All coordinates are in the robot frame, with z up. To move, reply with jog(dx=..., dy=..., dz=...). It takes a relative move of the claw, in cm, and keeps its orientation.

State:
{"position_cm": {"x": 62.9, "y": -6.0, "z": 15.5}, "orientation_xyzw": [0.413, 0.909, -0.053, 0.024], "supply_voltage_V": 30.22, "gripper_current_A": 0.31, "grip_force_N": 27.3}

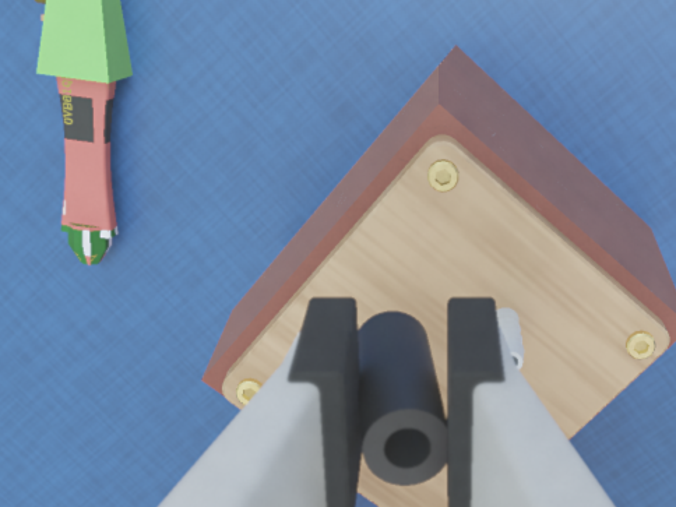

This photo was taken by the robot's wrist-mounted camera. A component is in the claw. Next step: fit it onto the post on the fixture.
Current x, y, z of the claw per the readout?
{"x": 62.9, "y": -6.0, "z": 15.5}

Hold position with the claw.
jog(dx=0.0, dy=0.0, dz=0.0)
